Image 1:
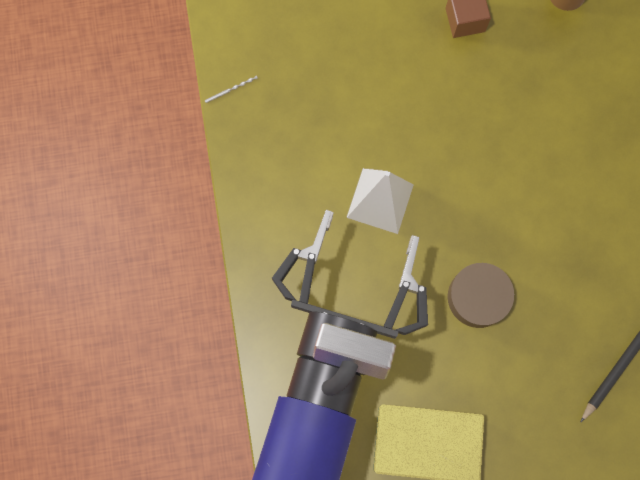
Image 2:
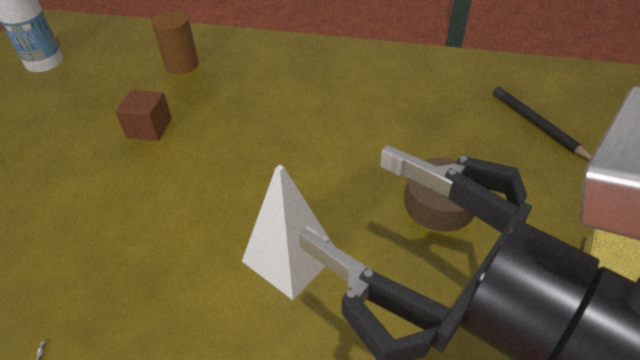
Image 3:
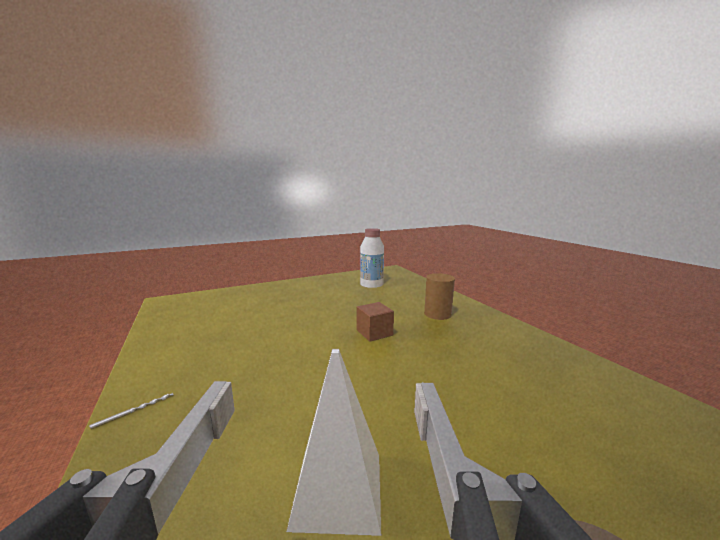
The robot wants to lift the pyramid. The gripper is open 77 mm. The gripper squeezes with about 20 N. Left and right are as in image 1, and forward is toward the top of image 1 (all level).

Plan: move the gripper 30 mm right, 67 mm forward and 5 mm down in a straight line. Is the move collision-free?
Yes.
